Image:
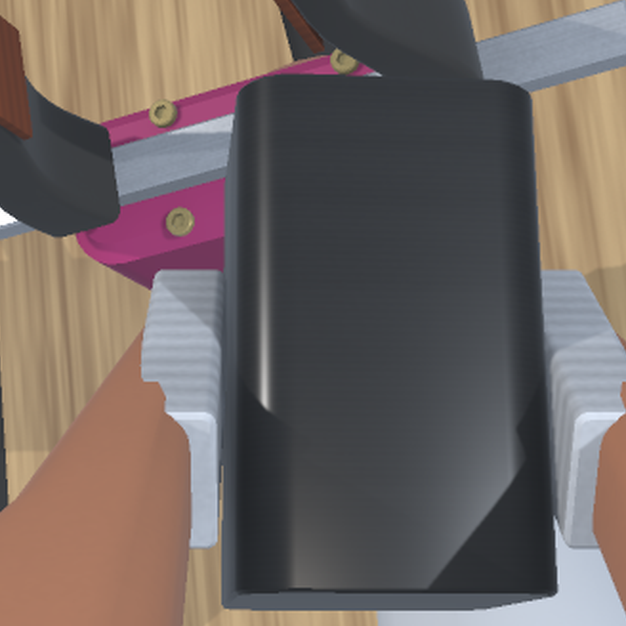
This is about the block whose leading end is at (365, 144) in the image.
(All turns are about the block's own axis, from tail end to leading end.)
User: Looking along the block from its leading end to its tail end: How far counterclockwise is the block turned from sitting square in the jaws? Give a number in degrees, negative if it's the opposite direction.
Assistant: 4

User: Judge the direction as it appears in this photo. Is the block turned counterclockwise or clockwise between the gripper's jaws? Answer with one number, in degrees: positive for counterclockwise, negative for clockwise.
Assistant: -4

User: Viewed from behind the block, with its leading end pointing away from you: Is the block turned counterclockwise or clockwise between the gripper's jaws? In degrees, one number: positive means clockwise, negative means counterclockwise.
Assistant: 4
